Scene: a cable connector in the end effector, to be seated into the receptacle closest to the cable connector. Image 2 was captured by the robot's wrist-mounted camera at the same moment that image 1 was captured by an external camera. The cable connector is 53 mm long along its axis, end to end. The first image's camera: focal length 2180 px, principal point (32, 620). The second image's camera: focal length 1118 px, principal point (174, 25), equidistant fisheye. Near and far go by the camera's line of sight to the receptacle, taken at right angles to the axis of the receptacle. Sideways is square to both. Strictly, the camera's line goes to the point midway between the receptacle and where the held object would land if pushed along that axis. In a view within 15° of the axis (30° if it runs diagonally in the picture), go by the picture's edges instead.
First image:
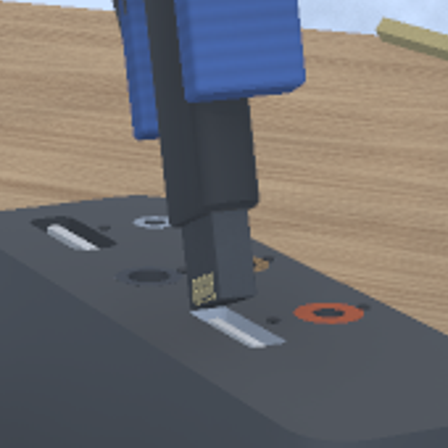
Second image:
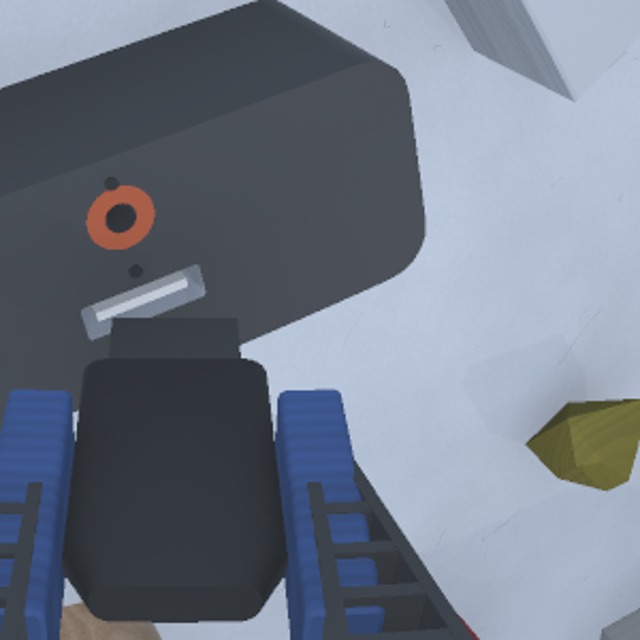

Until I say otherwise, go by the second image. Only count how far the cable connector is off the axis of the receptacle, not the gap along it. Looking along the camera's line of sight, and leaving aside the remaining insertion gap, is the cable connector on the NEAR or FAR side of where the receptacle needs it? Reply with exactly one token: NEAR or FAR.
FAR
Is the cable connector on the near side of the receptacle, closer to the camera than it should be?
No
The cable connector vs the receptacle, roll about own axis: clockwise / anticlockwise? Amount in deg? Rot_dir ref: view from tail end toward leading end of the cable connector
12° clockwise
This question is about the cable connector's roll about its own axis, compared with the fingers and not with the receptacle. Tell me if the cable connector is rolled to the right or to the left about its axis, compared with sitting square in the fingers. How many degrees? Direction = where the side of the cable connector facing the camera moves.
0°
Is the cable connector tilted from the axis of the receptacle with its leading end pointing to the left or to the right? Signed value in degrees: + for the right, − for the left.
19
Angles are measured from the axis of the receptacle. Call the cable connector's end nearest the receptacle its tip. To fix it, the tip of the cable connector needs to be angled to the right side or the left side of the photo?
It needs to be angled to the left side.
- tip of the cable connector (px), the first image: (222, 303)
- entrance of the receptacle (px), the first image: (237, 326)
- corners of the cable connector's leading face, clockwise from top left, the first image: (189, 310), (221, 300), (257, 296), (224, 306)
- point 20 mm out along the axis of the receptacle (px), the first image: (240, 186)
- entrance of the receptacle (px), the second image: (144, 302)
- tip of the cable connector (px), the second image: (174, 331)
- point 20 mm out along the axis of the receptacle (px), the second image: (195, 374)
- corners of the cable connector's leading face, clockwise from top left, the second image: (112, 316), (237, 316), (236, 345), (113, 345)
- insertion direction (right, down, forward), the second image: [-0.35, -0.27, 0.90]
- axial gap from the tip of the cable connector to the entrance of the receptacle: 4.5 mm
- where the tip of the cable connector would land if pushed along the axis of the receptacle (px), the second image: (164, 316)
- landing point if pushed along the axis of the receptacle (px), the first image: (222, 334)
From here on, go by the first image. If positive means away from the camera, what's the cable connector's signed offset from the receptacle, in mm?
-3.7 mm
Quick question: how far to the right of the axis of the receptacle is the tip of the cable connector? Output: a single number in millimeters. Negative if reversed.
-2.1
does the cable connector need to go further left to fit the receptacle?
no
